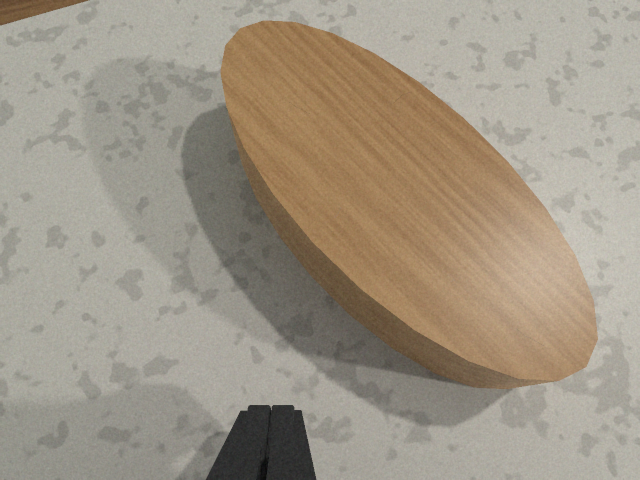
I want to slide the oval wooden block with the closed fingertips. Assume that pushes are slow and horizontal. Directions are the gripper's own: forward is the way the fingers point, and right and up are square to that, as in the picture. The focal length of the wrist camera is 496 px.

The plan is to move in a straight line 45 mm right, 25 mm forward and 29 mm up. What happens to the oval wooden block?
It slides, and turns counterclockwise by about 20° (seen from above).

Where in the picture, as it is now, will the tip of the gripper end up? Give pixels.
[432, 283]
